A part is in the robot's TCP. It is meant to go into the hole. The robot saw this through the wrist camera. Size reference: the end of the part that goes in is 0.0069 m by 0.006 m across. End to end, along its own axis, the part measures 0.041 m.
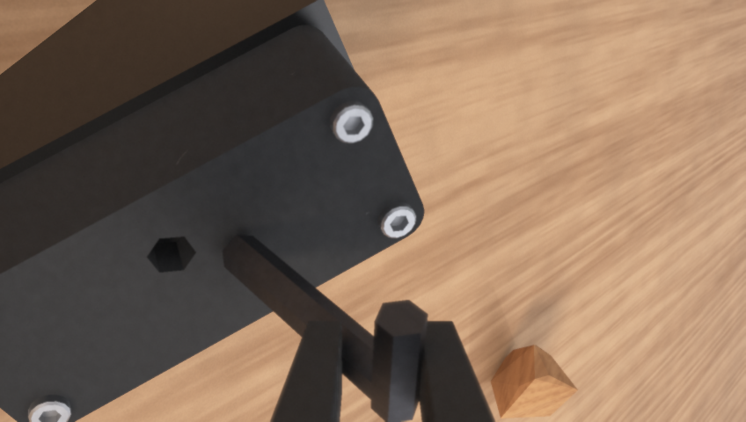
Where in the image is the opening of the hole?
(171, 254)
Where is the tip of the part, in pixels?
(237, 250)
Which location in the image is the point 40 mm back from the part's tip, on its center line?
(407, 397)
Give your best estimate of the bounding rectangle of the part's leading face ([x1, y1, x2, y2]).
[223, 236, 250, 263]
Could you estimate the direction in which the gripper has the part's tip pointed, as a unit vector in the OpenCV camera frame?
[-0.67, -0.46, 0.58]
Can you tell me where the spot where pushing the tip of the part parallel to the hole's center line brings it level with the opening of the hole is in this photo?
(235, 245)
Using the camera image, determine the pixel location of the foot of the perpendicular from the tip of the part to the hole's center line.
(172, 258)
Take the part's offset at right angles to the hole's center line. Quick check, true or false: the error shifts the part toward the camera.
False
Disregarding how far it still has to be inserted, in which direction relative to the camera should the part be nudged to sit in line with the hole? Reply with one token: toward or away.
toward
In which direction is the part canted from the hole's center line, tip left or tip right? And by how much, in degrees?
Left, 21 degrees
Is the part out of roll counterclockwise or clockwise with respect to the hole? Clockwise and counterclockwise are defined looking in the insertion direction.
Clockwise
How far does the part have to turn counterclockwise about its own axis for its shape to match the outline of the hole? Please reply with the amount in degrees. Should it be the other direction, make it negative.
22
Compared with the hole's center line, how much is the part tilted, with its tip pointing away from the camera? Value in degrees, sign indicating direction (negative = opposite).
-5
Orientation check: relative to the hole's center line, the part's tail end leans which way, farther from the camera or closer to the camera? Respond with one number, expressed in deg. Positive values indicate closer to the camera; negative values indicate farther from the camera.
-5
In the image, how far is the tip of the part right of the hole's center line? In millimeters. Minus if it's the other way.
10.1
